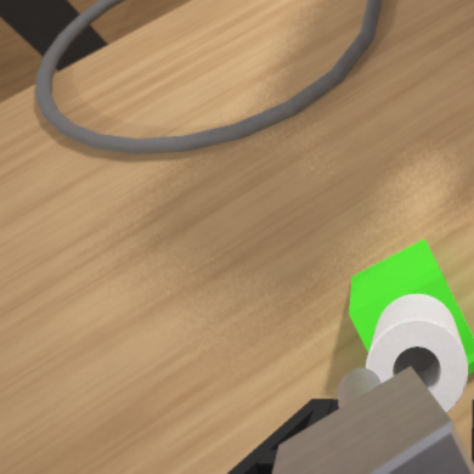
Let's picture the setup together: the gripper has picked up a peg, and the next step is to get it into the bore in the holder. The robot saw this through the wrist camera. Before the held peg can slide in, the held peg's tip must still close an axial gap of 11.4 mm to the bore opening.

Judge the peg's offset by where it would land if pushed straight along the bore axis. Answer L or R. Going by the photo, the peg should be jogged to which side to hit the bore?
R
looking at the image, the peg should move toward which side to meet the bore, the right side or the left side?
the right side
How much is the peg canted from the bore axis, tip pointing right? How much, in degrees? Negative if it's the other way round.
-8
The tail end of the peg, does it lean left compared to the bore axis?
No
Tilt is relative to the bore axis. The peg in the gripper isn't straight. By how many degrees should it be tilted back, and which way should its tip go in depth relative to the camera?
6°, tip toward the camera
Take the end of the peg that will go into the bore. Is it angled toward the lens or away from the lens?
Away from the lens
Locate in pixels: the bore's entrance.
(416, 371)
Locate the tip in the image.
(359, 390)
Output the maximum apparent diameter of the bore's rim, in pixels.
50
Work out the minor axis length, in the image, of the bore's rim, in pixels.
48
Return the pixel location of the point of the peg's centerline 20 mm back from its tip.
(368, 424)
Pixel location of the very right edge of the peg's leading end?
(376, 391)
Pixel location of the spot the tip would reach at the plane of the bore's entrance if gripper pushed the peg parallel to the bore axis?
(365, 370)
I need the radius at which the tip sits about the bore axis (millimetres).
9.9
